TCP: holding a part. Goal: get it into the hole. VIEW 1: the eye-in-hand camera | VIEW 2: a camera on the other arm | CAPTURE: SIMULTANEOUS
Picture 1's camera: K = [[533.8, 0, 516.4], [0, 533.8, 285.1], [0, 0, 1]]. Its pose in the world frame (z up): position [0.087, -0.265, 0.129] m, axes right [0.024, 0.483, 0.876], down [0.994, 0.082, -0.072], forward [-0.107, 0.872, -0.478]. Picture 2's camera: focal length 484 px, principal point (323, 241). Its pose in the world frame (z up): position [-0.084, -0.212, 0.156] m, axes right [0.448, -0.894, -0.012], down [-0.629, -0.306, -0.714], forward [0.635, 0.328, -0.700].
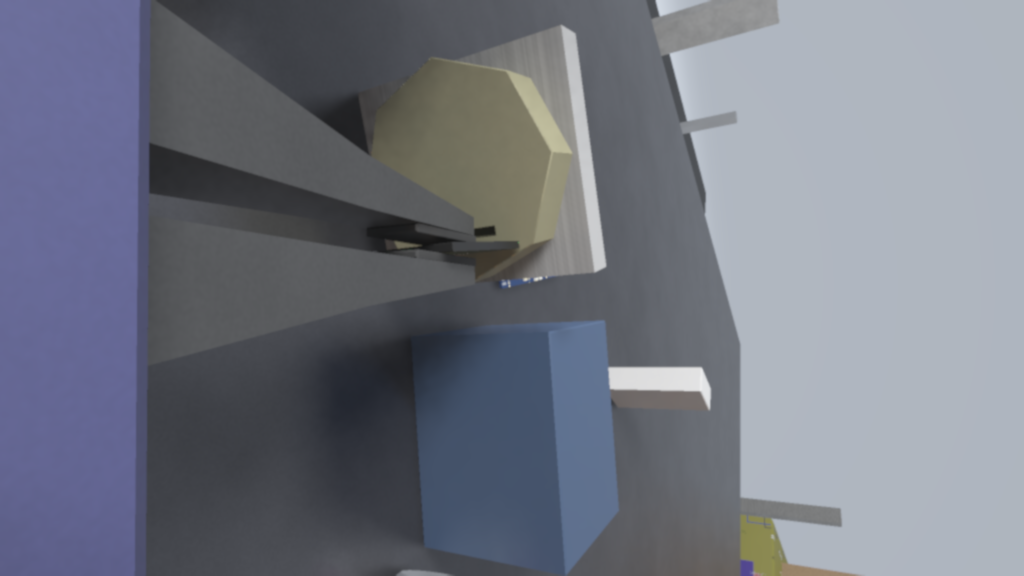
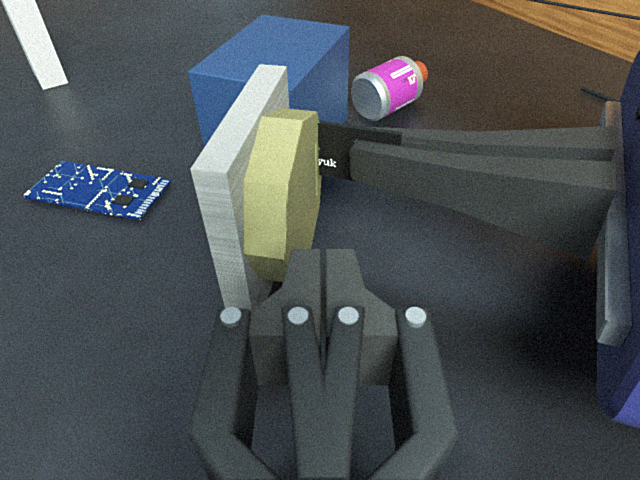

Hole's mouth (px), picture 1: (459, 235)
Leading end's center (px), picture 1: (482, 248)
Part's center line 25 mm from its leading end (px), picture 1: (429, 250)
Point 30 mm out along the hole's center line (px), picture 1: (391, 248)
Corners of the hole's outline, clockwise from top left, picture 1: (424, 235), (494, 225), (496, 235), (426, 245)
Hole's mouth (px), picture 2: (316, 170)
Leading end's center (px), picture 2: (318, 148)
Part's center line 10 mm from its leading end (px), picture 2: (343, 152)
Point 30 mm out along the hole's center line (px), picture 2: (391, 178)
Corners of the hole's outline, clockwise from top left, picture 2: (316, 141), (317, 192), (316, 196), (314, 146)
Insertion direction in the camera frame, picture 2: [-0.98, -0.13, 0.15]
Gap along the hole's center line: 0 mm
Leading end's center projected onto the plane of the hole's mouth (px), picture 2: (318, 148)
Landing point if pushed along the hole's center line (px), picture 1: (483, 248)

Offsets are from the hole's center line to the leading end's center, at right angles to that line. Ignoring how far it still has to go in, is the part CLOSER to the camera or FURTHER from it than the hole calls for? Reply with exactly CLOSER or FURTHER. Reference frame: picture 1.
CLOSER

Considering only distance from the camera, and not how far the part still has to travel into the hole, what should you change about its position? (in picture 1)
Move it farther from the camera

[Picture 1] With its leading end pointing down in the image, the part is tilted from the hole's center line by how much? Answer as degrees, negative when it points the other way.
6

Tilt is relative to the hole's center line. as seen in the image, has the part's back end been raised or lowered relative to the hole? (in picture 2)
it's been lowered.

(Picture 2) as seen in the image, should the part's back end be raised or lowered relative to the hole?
it should be raised.
